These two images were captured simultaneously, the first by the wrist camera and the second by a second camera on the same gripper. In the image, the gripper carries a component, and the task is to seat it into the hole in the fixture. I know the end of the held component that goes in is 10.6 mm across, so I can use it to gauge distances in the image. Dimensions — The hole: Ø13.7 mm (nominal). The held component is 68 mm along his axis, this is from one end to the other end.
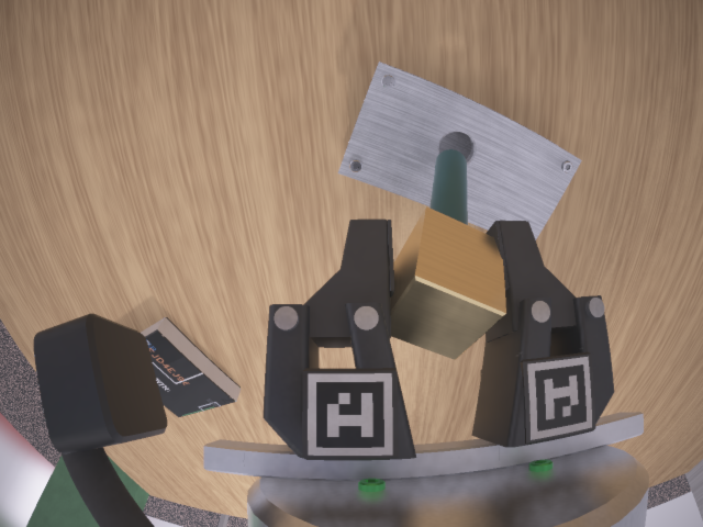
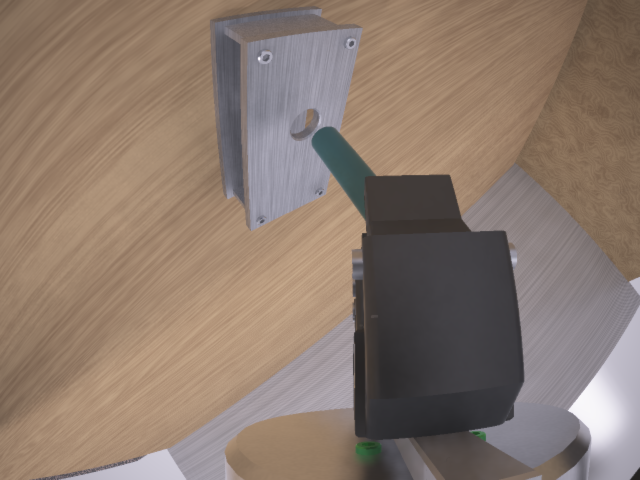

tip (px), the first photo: (451, 163)
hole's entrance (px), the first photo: (457, 149)
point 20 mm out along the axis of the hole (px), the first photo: (468, 164)
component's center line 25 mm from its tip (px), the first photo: (449, 203)
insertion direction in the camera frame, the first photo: [0.07, -0.53, 0.84]
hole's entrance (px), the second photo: (306, 124)
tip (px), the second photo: (325, 139)
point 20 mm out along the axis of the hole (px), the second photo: (339, 153)
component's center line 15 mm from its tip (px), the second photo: (344, 163)
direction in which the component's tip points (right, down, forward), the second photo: [-0.40, -0.72, 0.56]
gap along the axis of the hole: 14.8 mm
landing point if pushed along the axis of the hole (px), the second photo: (300, 118)
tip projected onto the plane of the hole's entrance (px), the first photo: (444, 152)
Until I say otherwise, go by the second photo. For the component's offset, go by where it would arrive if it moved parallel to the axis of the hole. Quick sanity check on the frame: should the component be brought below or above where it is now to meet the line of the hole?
Below
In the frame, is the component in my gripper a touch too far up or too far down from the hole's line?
up
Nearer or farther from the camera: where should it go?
farther
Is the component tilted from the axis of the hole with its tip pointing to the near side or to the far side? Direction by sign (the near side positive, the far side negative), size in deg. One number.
-14
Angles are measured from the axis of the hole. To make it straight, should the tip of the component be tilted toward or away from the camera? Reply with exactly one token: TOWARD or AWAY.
TOWARD
